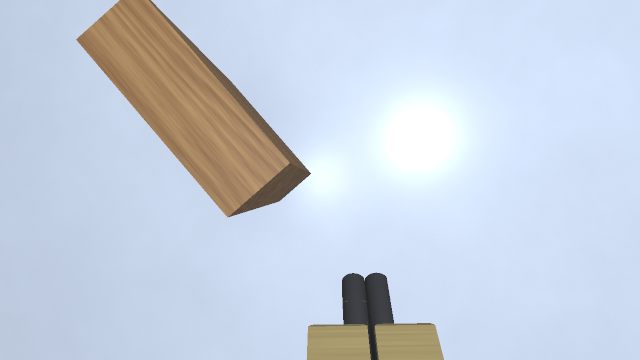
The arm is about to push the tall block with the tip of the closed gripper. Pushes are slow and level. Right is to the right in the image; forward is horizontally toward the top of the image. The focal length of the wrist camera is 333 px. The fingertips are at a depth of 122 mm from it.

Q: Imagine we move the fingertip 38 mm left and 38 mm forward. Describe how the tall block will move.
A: It slides along with almost no turn.
